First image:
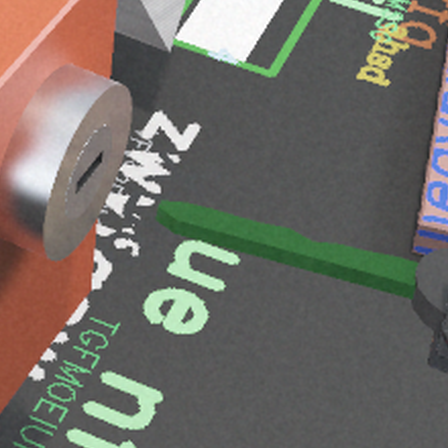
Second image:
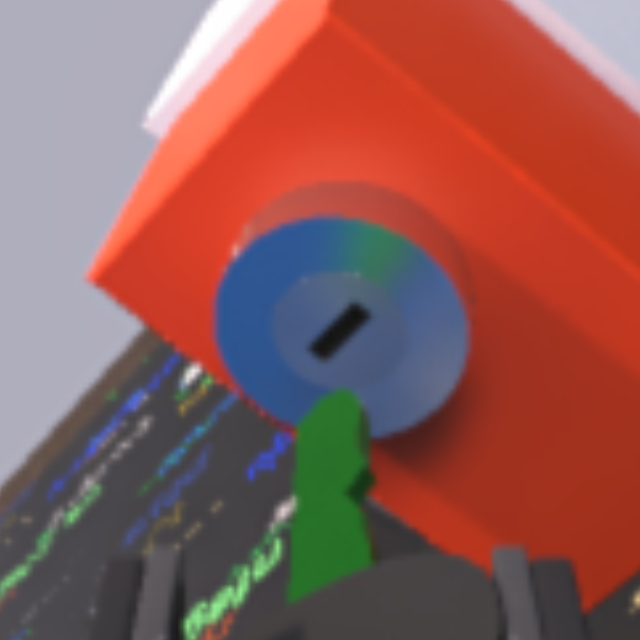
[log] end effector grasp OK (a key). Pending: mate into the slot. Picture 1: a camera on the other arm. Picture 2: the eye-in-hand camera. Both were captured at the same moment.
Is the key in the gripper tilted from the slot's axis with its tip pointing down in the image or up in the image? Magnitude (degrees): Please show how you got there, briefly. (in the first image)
Tip at (158, 210)
30 mm back along its center line: (391, 274)
If it were straight, that would be at (379, 303)
The difference has a component of 31.7 px up in the image
At about 8.19 px/mm, that's 31.7 / 8.19 = 3.9 mm
Its rear end leans asin(3.9 / 30) = 7° that way, so its tip points down in the image
So: Down, 7 degrees

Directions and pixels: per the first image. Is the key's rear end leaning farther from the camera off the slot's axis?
Yes

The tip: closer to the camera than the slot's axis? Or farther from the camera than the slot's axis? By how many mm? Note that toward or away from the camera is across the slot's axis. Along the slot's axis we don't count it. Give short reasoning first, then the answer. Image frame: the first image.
The first image: tip at (158, 210), slot at (88, 172)
The second image: tip at (336, 400), slot at (339, 332)
Let g be the gap along the axis, d the offset away from the first image's camera, and s the offset downward in the first image
s ≈ 1.0 mm
In the first image it looks 10.0 mm out along the axis: 0.95 g + 0.3 d = 10.0
In the second image it looks 1.4 mm across the axis (right is positive): 0.95 d + 0.31 s = 1.4
Solving: g = 10.2 mm, d = 1.1 mm
So: Farther, 1.1 mm

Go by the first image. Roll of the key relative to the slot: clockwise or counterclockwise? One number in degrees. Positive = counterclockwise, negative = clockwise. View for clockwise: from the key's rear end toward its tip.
-20
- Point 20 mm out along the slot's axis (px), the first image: (230, 231)
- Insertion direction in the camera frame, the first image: [-0.87, -0.31, 0.39]
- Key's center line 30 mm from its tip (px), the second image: (336, 579)
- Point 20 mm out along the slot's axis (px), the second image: (304, 455)
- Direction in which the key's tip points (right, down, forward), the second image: [0.00, -0.32, 0.95]
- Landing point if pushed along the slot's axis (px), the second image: (352, 341)
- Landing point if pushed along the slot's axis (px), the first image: (88, 180)
